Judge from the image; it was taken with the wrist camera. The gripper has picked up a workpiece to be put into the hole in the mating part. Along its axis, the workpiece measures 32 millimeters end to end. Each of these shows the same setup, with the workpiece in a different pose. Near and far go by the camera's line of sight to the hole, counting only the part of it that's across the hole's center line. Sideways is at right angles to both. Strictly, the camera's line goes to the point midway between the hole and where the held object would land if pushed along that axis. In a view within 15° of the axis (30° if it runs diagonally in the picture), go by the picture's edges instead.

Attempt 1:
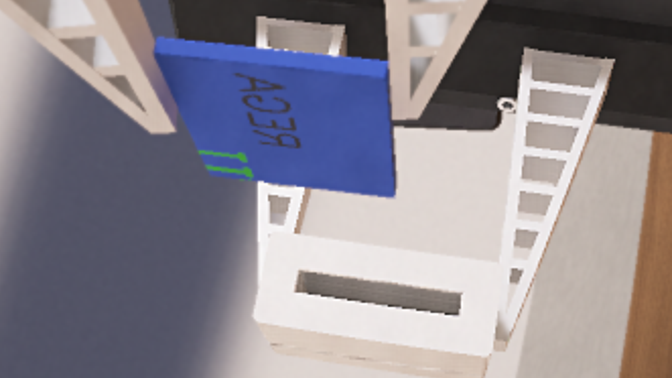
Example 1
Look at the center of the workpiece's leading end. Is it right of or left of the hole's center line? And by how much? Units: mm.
left, 6.9 mm

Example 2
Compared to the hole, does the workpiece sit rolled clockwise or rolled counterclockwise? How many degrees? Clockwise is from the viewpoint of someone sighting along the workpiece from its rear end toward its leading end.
counterclockwise, 1 degree

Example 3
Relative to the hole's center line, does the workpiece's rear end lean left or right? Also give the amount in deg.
0 degrees
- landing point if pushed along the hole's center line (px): [324, 257]

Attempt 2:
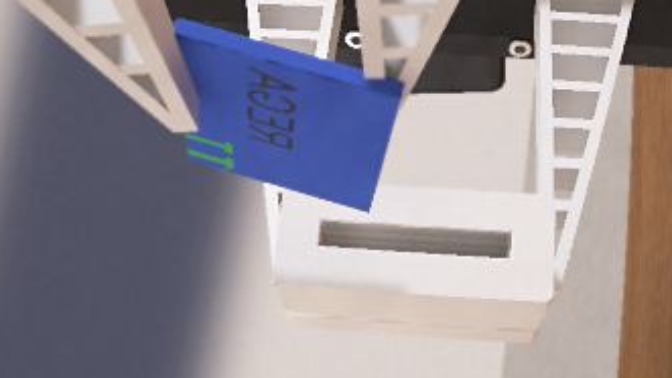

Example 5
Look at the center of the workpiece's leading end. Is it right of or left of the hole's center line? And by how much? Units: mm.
left, 15.9 mm

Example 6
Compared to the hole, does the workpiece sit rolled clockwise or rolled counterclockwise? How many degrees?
clockwise, 10 degrees

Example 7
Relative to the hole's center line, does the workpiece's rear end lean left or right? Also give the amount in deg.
right, 8 degrees
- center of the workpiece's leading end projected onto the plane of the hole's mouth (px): [289, 205]

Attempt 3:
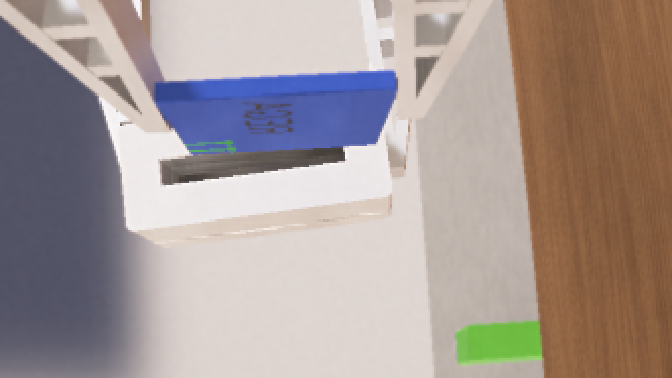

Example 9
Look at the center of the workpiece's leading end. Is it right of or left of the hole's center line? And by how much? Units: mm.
right, 5.0 mm

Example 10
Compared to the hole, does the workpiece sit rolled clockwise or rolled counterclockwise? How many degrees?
clockwise, 4 degrees

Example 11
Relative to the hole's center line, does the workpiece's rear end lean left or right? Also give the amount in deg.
right, 4 degrees
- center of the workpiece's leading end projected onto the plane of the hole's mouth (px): [288, 155]

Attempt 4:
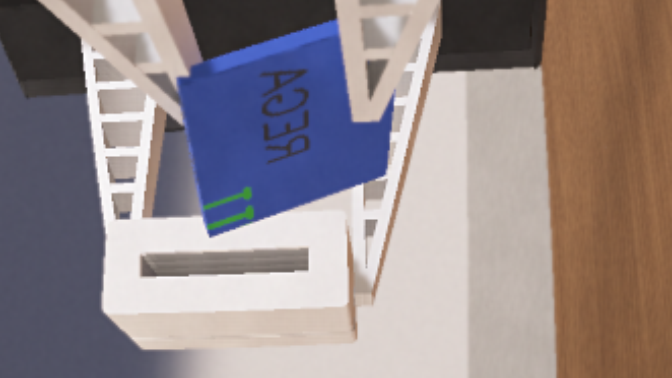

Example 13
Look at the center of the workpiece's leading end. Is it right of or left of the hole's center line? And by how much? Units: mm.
right, 12.5 mm

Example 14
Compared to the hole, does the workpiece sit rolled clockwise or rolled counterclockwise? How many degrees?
counterclockwise, 22 degrees

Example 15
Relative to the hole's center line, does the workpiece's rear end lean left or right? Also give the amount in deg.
right, 8 degrees
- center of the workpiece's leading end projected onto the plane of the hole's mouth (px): [314, 260]

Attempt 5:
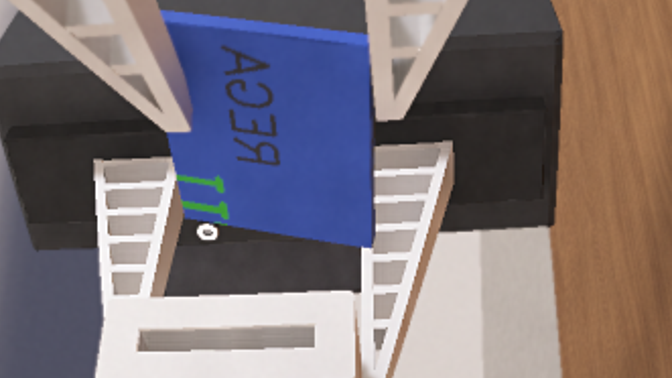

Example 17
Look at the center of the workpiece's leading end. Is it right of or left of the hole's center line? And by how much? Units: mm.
right, 10.5 mm

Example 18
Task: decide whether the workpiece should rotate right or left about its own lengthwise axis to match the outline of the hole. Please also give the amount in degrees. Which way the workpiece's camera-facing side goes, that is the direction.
right, 13 degrees

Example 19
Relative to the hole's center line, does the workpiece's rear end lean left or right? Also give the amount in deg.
right, 3 degrees
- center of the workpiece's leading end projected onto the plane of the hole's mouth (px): [299, 329]

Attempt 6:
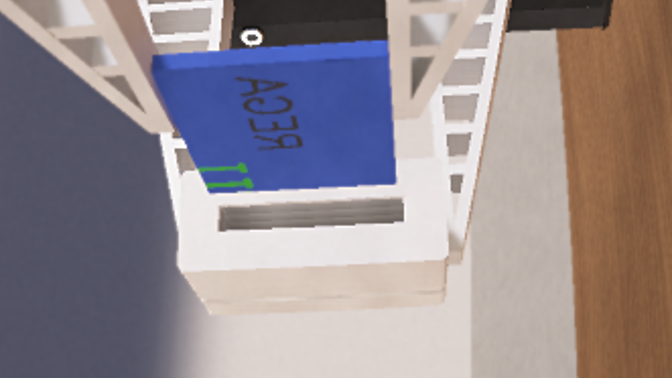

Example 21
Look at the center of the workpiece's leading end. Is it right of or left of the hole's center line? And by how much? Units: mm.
0.0 mm

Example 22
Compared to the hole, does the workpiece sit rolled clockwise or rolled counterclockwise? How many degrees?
0 degrees

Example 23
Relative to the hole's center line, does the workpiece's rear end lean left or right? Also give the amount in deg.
0 degrees
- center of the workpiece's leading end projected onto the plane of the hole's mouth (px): [310, 214]

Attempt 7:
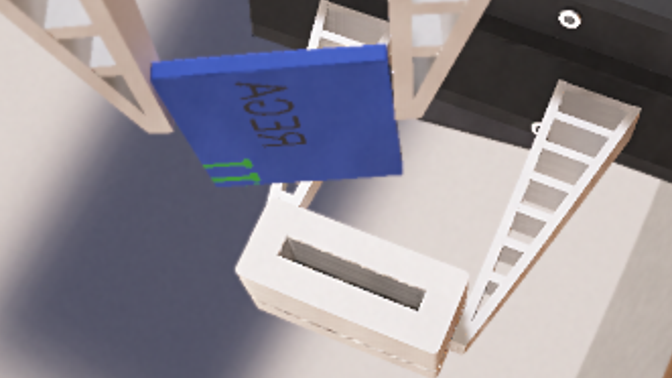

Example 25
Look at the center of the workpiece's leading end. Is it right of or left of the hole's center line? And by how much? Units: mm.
left, 2.1 mm

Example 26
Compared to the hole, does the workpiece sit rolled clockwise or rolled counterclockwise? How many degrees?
counterclockwise, 25 degrees

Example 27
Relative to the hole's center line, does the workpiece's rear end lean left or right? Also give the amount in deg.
left, 2 degrees
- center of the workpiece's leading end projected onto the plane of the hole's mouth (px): [338, 273]

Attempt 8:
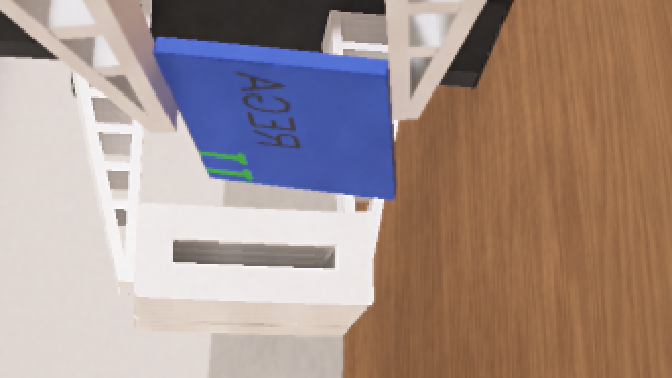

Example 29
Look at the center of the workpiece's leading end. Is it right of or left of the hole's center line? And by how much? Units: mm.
right, 2.3 mm

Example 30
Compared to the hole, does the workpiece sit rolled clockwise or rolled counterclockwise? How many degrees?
clockwise, 11 degrees

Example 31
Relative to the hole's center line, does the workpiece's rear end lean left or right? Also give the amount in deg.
left, 15 degrees
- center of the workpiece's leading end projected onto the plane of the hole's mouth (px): [271, 254]
